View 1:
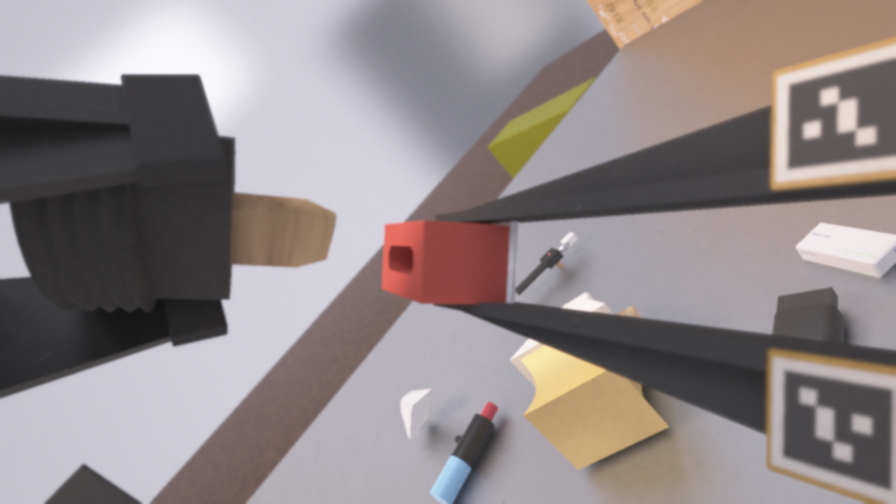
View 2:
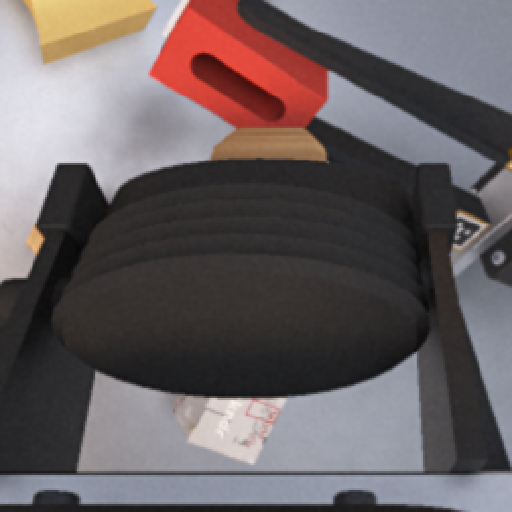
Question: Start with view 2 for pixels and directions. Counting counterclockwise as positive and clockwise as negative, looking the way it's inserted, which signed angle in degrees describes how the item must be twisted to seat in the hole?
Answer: -37°
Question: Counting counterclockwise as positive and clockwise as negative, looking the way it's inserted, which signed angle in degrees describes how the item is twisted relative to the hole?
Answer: 37°
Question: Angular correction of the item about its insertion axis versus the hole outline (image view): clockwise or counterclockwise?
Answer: clockwise
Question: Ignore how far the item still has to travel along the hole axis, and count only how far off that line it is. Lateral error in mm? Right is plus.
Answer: 10 mm
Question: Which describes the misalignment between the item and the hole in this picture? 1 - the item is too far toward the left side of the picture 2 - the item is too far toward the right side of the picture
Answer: 2
